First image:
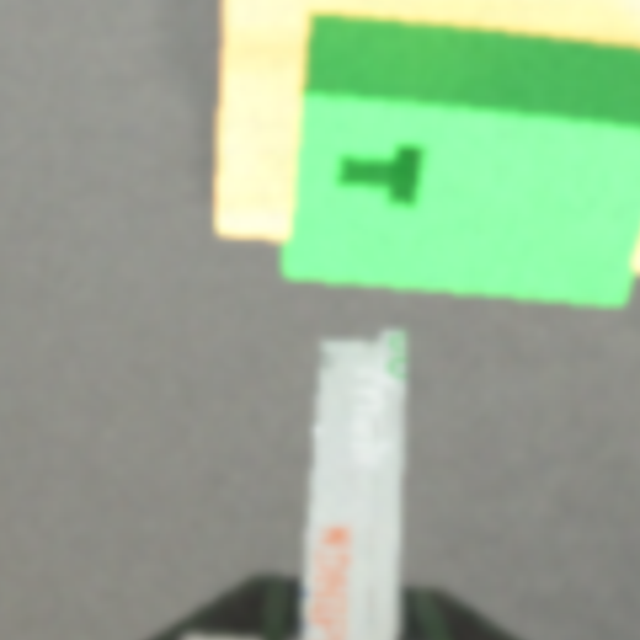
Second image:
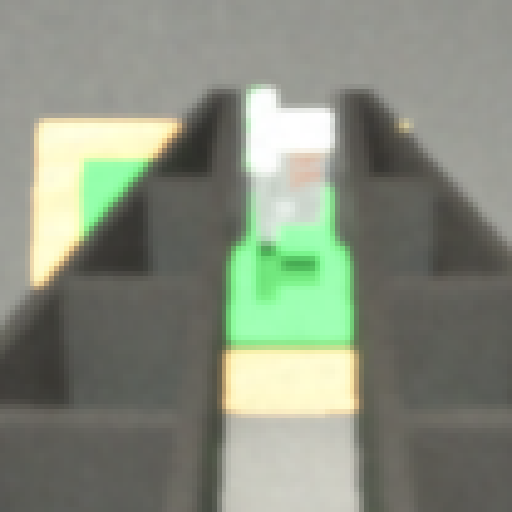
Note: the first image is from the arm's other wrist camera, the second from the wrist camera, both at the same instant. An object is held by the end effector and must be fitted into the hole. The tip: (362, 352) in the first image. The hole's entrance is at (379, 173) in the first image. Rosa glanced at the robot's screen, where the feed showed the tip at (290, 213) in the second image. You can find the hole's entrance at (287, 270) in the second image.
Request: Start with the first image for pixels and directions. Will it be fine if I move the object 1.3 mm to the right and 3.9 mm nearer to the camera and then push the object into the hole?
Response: Yes. It's already straight, so go ahead.
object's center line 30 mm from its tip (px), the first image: (349, 579)
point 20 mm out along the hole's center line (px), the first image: (375, 293)
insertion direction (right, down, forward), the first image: [-0.02, -0.84, 0.54]
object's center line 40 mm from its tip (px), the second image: (290, 143)
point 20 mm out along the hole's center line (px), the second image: (284, 248)
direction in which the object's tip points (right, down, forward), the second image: [0.00, 0.31, 0.95]
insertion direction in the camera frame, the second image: [0.02, 0.31, 0.95]
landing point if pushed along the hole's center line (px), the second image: (293, 245)
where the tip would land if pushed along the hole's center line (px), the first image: (368, 197)
